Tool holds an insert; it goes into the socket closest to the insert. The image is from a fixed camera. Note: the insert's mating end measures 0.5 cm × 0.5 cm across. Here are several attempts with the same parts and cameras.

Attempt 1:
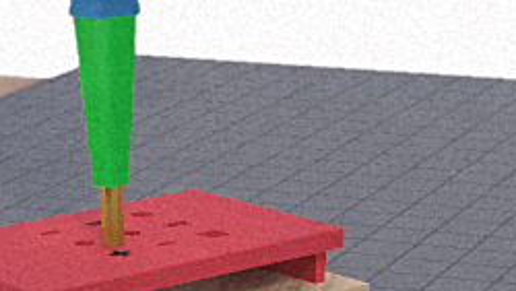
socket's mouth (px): (120, 253)

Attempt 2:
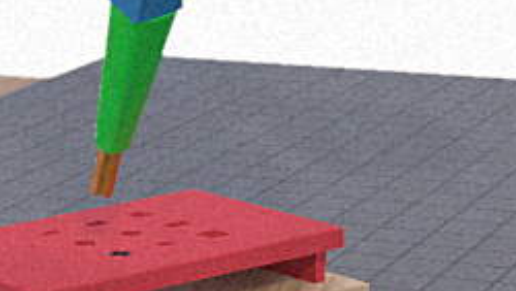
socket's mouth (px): (120, 253)
